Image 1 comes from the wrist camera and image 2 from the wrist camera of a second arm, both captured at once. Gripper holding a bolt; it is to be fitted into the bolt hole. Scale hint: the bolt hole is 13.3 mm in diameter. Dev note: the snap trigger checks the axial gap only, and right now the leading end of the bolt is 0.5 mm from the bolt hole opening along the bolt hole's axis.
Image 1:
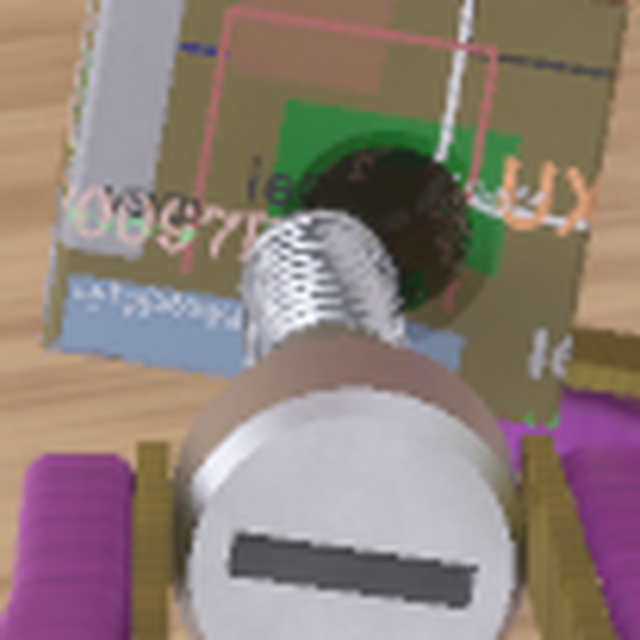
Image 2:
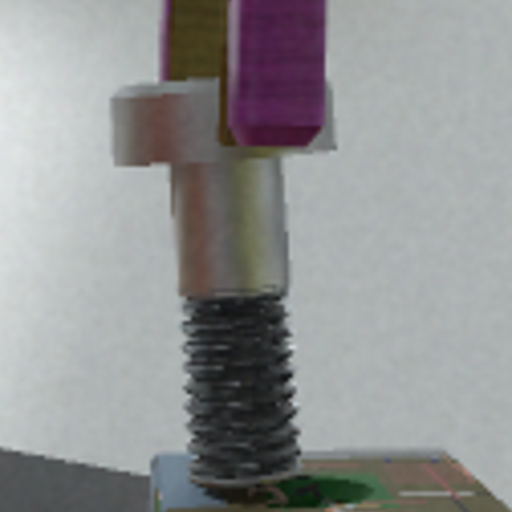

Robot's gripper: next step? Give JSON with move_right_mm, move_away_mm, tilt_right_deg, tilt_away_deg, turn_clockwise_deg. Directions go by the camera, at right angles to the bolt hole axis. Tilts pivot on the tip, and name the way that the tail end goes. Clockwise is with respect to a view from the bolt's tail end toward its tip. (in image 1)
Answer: {"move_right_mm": 5.8, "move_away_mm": -2.1, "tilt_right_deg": 1, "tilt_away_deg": -4, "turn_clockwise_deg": 0}
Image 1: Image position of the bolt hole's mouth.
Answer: [387, 238]
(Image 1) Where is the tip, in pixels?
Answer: [317, 280]
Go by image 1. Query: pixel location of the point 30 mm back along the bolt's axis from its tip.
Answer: [342, 490]
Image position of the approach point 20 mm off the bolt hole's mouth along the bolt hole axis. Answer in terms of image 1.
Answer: [409, 346]
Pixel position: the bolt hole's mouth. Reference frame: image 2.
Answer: [289, 491]
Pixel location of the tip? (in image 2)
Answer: [246, 477]
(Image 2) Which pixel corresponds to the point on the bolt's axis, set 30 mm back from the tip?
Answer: [226, 171]
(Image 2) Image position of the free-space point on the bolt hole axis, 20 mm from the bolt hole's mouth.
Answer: [289, 279]
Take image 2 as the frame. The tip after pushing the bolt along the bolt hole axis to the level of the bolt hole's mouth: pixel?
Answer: [246, 482]
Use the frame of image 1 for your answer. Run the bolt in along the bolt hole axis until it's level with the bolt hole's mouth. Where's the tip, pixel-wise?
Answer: [316, 277]
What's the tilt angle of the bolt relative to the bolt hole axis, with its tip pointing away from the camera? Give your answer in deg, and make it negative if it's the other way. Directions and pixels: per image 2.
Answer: +1
